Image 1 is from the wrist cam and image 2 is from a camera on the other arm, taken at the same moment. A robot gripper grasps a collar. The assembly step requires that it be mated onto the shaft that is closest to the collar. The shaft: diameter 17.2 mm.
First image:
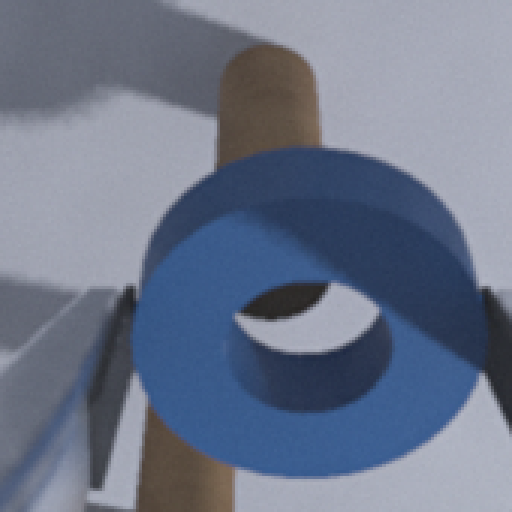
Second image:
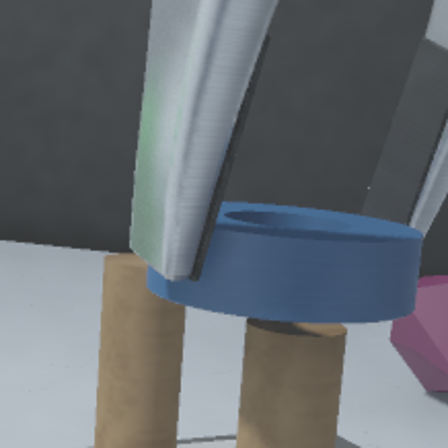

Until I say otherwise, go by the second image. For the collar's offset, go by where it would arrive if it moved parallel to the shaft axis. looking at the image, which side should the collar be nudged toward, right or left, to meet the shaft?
right
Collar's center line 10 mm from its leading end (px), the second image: (287, 235)
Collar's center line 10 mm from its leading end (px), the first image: (307, 337)
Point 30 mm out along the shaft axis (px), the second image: (313, 145)
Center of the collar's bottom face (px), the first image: (305, 291)
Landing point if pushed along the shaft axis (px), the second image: (279, 327)
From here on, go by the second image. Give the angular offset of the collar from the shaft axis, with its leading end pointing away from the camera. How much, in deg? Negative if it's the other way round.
-1
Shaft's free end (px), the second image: (296, 324)
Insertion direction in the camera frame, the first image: [0.02, -0.55, 0.83]
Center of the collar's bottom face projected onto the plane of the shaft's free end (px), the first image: (304, 268)
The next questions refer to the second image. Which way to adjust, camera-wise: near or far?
Far.
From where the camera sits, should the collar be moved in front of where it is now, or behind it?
behind
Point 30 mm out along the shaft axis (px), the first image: (273, 413)
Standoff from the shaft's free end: 5.3 mm
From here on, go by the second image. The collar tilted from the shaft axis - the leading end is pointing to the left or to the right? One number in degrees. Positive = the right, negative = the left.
0
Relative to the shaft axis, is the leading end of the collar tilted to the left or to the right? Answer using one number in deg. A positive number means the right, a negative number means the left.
0
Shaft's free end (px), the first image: (271, 270)
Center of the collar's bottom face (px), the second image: (282, 296)
